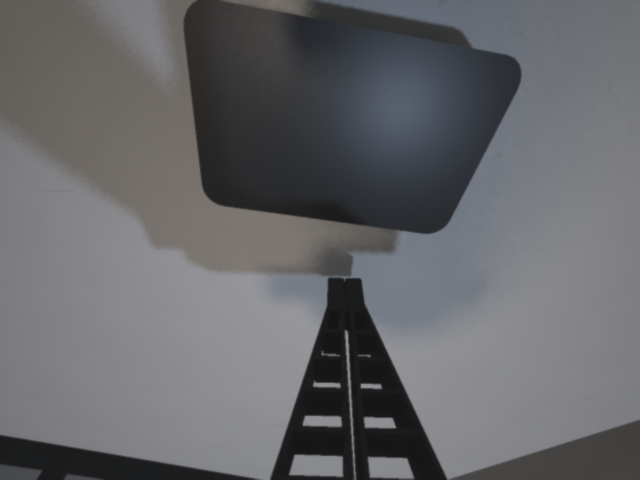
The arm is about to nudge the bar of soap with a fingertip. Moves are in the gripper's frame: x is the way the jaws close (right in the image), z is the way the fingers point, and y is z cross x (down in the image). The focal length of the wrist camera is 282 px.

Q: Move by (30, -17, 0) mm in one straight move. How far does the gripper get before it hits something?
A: All the way

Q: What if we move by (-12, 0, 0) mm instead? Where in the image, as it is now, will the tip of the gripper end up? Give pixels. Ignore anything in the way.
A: (319, 287)
